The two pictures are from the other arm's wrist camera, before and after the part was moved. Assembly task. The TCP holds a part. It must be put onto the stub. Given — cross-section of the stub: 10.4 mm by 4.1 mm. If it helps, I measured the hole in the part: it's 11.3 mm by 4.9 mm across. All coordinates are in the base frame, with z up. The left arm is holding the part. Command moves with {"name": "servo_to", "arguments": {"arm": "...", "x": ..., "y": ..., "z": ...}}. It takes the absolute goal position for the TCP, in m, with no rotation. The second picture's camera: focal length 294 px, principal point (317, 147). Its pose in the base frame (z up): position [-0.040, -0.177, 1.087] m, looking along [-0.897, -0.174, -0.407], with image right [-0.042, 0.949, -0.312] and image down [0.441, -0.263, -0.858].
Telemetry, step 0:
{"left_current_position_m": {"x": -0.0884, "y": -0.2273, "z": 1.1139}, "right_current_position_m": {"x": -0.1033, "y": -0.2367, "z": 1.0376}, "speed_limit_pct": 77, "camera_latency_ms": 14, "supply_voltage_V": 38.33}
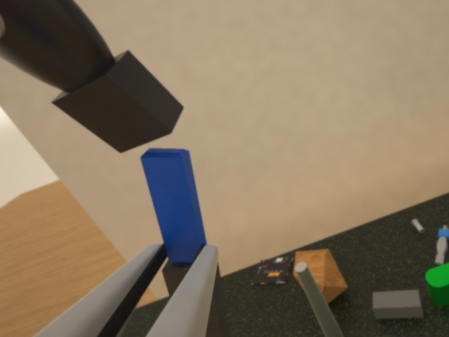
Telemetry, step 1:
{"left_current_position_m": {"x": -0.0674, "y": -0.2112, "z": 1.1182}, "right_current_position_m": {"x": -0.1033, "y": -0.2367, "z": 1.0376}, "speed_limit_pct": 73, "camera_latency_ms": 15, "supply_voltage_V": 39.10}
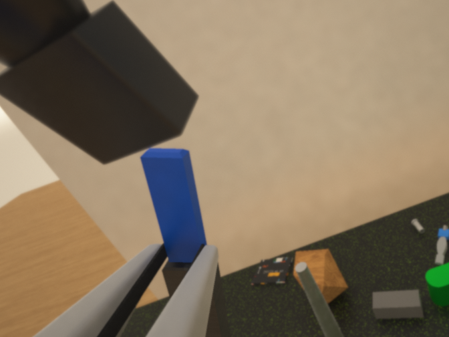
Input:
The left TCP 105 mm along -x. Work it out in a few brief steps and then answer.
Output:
Now at {"x": -0.0674, "y": -0.2112, "z": 1.1182}
Move by {"x": -0.1050, "y": 0.0000, "z": 0.0000}
x: -0.0674 - 0.1050 = -0.1724
y: -0.2112 + 0.0000 = -0.2112
z: 1.1182 + 0.0000 = 1.1182
Answer: {"name": "servo_to", "arguments": {"arm": "left", "x": -0.1724, "y": -0.2112, "z": 1.1182}}
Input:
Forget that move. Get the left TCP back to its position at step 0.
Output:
{"name": "servo_to", "arguments": {"arm": "left", "x": -0.0884, "y": -0.2273, "z": 1.1139}}
